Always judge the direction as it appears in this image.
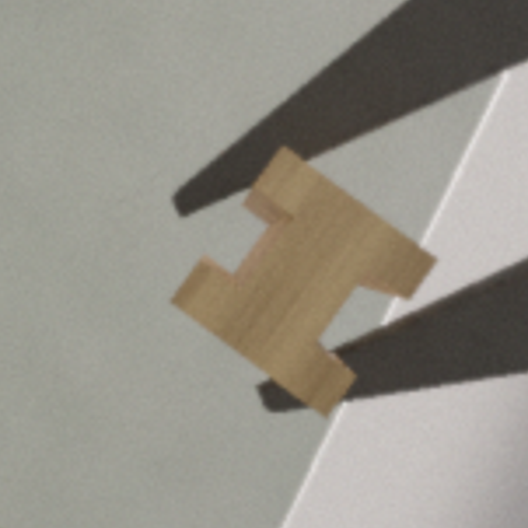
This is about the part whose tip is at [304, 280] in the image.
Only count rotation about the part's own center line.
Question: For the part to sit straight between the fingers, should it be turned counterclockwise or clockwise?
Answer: Clockwise
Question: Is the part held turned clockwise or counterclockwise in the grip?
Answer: Counterclockwise
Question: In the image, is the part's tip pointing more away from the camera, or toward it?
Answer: Toward
